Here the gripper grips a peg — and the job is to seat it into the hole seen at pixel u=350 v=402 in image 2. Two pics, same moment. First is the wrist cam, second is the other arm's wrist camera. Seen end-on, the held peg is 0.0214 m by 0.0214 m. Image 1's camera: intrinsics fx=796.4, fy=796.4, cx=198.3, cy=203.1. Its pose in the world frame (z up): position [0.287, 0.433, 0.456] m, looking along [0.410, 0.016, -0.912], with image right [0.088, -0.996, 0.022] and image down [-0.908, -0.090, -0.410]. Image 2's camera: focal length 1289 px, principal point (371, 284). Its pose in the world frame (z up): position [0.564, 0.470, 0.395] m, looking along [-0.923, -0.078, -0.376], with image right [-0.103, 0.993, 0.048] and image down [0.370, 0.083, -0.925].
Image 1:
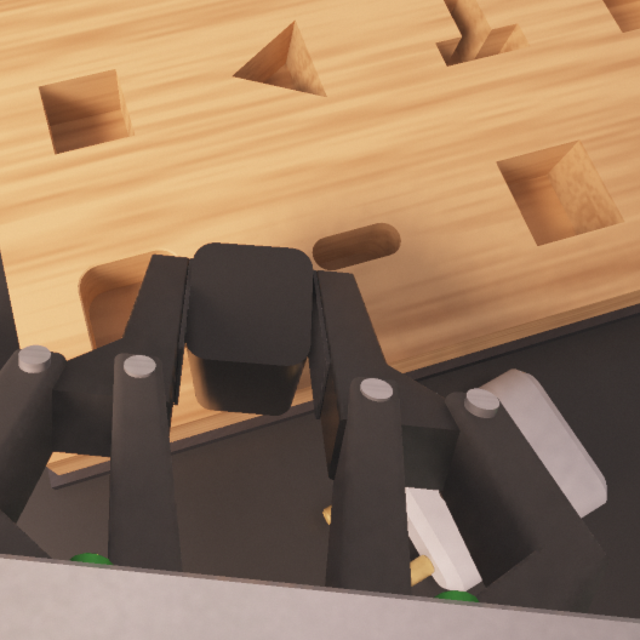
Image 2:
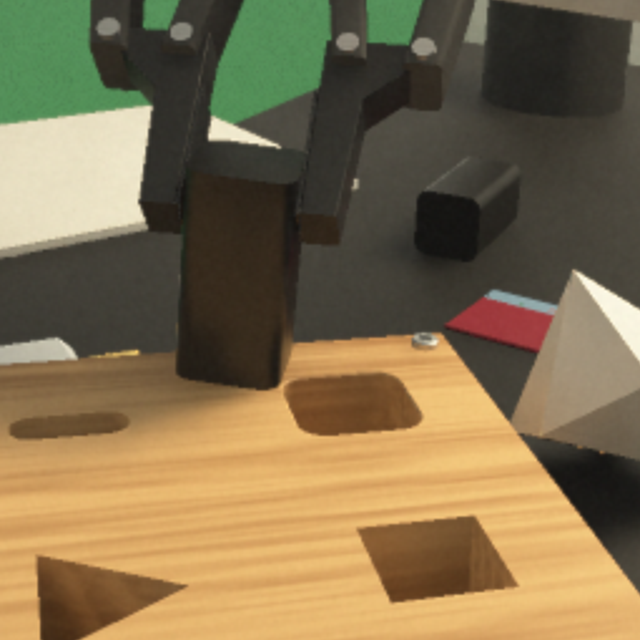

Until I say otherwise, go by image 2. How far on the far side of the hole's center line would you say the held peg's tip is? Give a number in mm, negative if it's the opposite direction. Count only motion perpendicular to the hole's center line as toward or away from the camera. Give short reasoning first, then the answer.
Image 2: tip at (234, 361), hole at (350, 402)
Image 1: tip at (245, 364), hole at (138, 305)
Let g be the gap along the axis, d the offset away from image 2's camera, and s the offset to the right in image 2
s ≈ -23.5 mm
In image 2 it looks 7.2 mm out along the axis: 0.89 g + 0.46 d + 0.02 s = 7.2
In image 1 it looks -16.9 mm out along the axis: 0.29 g - 0.95 d + 0.12 s = -16.9
Solving: g = 0.8 mm, d = 15.1 mm
Final answer: 15.1
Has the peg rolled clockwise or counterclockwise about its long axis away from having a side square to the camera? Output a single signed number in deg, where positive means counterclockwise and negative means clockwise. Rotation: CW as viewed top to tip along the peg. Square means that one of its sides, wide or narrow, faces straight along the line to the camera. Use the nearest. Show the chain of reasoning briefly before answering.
Across its tip, its midline runs from (183, 353) to (286, 368)
Square to the camera, that would run from (182, 357) to (286, 364)
So it's rolled about 10° clockwise
Final answer: -10
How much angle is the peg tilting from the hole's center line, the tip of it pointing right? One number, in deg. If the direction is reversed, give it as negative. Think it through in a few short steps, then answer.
Tip at (234, 361)
30 mm back along its center line: (244, 225)
If it were straight, that would be at (236, 223)
The difference has a component of 8.7 px right
At about 5.1 px/mm, that's 8.7 / 5.1 = 1.7 mm
Its top leans asin(1.7 / 30) = 3° that way, so its tip points left
Final answer: -3
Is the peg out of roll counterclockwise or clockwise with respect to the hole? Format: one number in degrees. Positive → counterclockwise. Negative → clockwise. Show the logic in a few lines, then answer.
Across its tip, its midline runs from (183, 353) to (286, 368)
Matched to the hole, that would run from (182, 362) to (285, 359)
So it's rolled about 22° clockwise
Final answer: -22
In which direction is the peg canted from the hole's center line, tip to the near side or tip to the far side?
Far side
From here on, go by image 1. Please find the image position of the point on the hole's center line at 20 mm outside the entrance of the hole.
(133, 277)
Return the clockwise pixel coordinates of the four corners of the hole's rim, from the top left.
(74, 270), (175, 244), (204, 341), (98, 370)
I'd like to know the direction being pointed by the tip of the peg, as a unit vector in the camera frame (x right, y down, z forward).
[0.04, 0.43, 0.90]
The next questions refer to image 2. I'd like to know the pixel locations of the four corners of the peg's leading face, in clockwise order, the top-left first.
(195, 331), (294, 346), (276, 393), (170, 377)
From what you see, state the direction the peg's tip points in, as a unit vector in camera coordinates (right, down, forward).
[-0.11, 0.91, 0.40]
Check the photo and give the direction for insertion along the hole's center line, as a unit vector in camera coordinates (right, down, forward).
[-0.05, 0.93, 0.38]
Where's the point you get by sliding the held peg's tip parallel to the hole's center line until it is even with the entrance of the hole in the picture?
(234, 365)
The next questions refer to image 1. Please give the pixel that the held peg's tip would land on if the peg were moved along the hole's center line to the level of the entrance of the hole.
(245, 365)
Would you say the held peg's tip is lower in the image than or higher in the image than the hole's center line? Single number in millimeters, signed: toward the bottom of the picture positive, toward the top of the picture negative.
13.7
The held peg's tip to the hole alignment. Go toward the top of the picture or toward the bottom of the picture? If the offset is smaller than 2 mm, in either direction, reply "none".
Up
